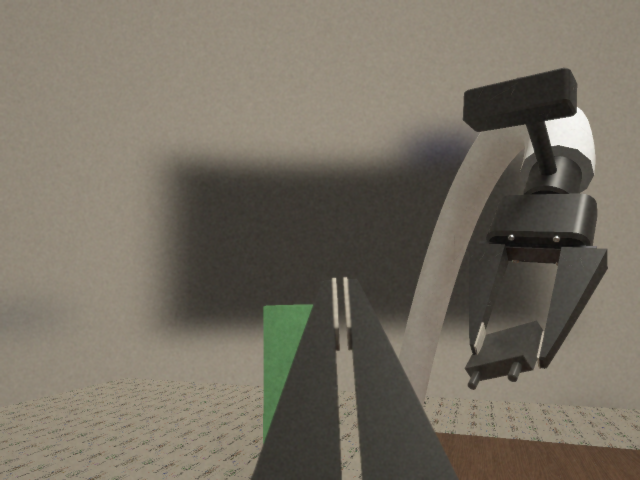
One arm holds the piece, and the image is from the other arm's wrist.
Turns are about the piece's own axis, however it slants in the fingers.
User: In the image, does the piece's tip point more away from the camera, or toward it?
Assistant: Toward

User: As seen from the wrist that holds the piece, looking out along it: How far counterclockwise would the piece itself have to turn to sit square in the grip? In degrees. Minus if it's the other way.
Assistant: 28
